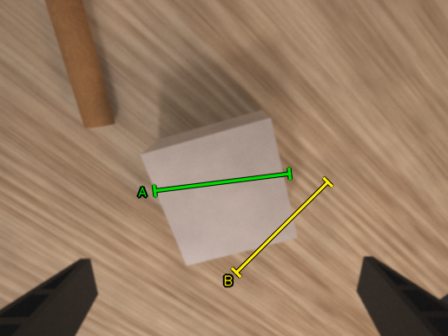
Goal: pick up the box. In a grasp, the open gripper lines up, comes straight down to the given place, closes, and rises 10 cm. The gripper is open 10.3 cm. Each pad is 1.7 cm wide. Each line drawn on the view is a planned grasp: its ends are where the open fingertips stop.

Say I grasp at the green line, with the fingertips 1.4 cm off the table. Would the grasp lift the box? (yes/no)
yes
